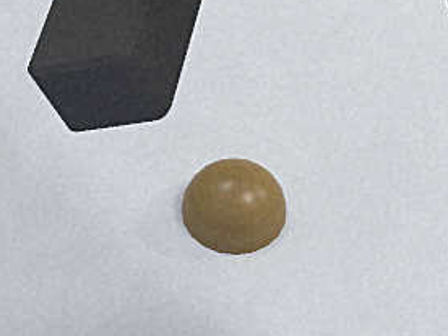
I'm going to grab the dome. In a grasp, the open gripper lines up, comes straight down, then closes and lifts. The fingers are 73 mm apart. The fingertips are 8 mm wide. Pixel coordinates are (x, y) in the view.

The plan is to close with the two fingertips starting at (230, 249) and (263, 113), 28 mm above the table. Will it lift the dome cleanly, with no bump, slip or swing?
No
